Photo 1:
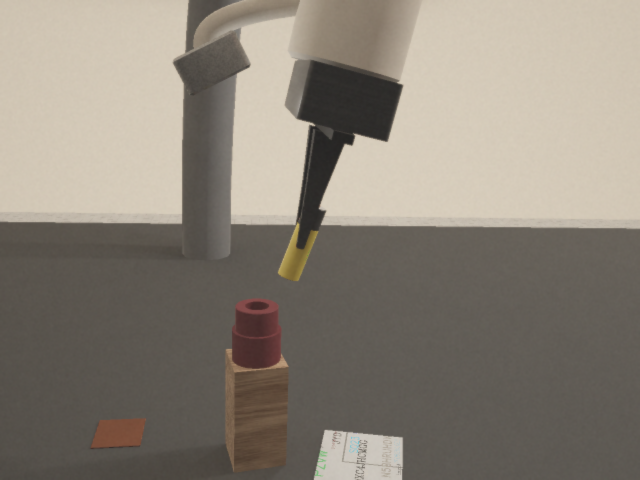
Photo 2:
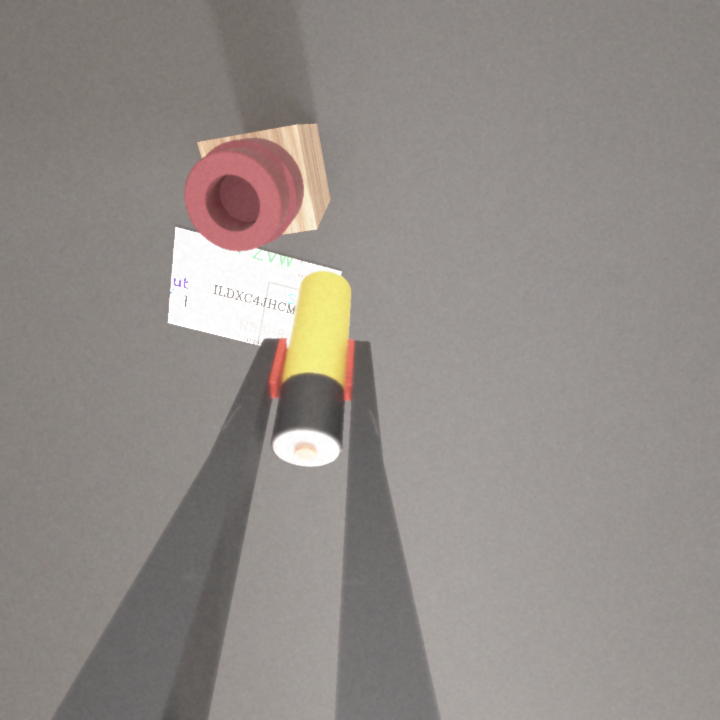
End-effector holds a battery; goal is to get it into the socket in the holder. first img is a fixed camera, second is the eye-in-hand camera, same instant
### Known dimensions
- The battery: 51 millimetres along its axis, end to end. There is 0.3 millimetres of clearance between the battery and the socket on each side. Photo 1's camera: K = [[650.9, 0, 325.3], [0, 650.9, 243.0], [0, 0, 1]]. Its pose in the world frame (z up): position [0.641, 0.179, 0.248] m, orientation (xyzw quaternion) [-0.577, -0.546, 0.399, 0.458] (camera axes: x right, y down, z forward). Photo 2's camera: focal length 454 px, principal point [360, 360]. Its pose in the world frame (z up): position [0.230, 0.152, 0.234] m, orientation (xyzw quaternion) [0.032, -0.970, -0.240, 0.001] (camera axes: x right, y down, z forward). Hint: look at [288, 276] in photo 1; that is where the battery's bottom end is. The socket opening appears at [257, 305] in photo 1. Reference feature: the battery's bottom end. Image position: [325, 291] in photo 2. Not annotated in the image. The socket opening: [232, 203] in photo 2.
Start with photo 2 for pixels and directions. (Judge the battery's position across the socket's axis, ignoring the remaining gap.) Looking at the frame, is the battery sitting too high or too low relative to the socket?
Too low
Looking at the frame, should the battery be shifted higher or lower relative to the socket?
Higher
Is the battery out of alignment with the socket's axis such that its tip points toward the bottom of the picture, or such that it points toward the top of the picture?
Up
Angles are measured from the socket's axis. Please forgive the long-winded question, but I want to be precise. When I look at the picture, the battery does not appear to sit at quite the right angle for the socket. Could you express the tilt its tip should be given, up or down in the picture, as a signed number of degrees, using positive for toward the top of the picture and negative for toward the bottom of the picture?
-20°
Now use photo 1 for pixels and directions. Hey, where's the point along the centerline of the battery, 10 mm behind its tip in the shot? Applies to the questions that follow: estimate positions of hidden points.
[293, 262]
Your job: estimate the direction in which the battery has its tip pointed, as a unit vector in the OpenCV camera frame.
[-0.37, 0.91, 0.21]
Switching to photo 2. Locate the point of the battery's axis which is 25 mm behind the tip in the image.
[317, 357]
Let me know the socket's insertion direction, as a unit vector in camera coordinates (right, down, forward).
[0.01, -0.47, 0.89]
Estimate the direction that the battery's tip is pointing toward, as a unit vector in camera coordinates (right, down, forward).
[0.02, -0.73, 0.68]
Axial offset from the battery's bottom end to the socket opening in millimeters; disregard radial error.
10 mm
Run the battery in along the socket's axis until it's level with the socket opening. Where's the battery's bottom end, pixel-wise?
[327, 279]
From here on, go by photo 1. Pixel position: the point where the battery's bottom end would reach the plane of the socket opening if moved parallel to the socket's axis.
[287, 291]
